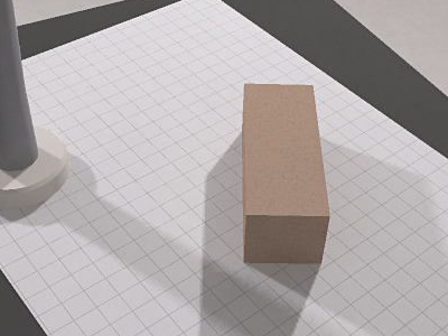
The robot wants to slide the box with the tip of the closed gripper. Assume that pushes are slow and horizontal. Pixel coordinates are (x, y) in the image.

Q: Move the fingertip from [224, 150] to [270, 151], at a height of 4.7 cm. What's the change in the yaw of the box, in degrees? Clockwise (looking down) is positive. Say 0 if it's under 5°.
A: 0
